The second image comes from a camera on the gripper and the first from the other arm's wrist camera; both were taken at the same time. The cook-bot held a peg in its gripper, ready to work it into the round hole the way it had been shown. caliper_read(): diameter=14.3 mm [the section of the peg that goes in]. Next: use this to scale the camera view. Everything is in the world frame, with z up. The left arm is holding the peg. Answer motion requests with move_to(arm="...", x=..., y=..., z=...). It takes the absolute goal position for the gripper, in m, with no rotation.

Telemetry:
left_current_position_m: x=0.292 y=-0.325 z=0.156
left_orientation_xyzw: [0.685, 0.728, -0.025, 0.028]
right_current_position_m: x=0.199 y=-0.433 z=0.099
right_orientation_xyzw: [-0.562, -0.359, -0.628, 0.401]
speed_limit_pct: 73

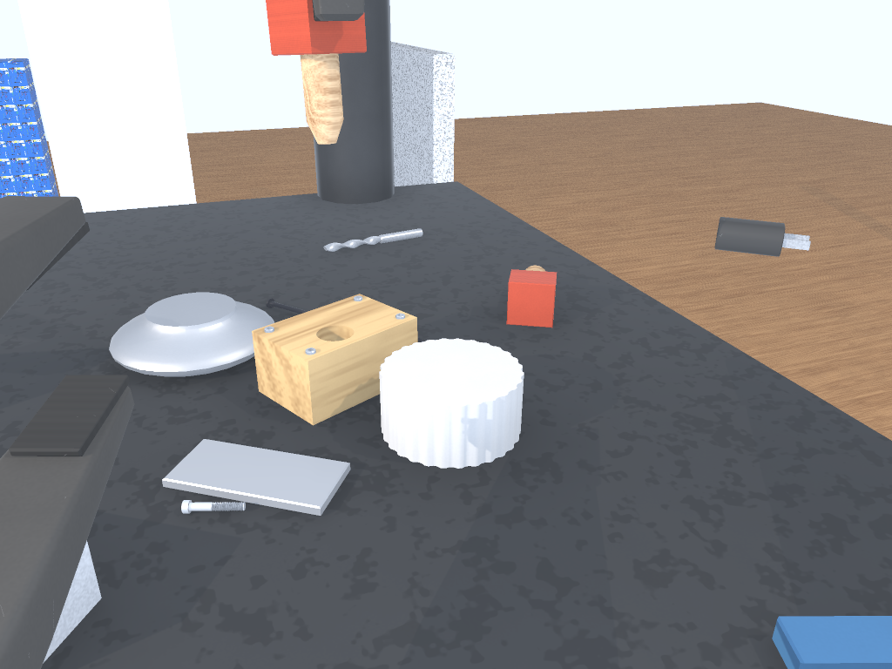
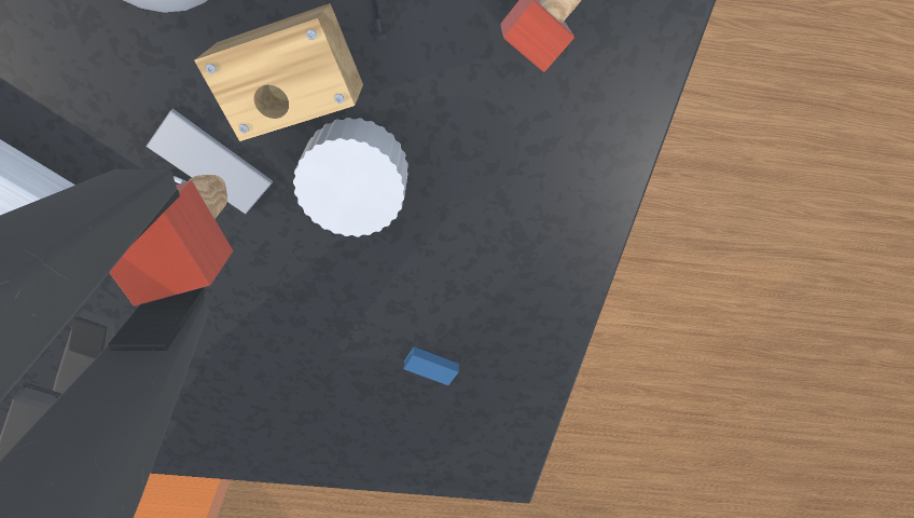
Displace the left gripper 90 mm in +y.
move_to(arm="left", x=0.292, y=-0.235, z=0.156)

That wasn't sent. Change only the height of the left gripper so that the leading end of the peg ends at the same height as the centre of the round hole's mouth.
move_to(arm="left", x=0.292, y=-0.325, z=0.074)
